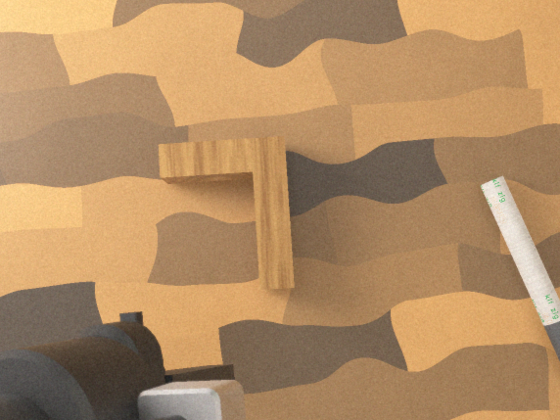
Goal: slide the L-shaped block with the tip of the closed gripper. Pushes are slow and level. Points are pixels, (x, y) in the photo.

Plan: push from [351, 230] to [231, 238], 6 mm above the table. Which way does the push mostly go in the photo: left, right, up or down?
left

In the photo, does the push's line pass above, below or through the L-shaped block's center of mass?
Below it

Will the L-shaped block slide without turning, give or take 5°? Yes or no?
No
